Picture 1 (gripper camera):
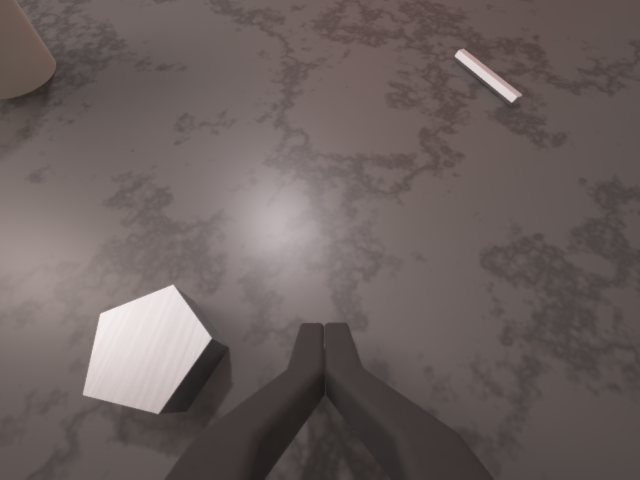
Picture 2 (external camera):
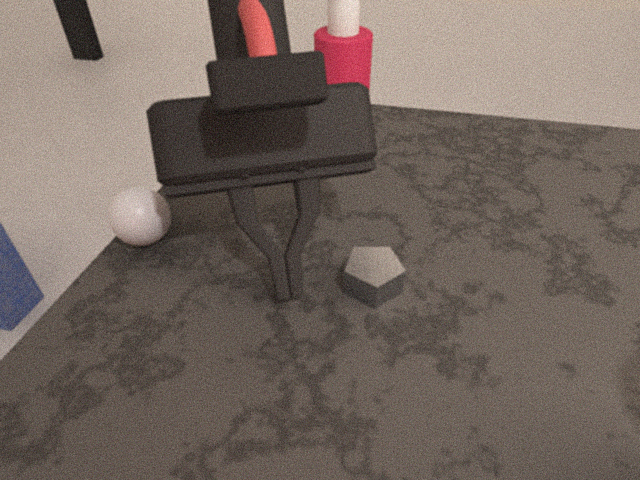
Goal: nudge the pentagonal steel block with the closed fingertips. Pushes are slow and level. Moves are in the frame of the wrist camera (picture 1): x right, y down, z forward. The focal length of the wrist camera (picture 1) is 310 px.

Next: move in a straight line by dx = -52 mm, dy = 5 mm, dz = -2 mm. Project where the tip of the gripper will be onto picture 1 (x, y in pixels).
[174, 352]

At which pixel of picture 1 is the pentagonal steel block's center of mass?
[161, 350]

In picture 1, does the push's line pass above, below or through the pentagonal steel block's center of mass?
Through it

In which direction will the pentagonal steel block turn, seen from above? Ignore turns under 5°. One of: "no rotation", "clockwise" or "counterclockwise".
no rotation

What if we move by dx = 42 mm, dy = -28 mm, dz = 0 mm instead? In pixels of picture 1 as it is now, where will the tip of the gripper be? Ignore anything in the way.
[442, 257]
